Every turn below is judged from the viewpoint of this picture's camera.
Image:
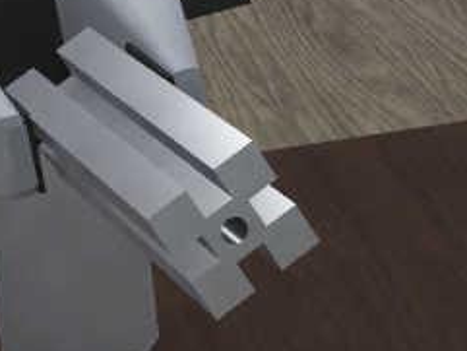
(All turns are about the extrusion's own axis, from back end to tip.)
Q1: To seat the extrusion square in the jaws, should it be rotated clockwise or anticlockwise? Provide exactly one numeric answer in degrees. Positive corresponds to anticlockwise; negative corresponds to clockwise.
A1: -22

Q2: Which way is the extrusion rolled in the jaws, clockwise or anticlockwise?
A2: anticlockwise
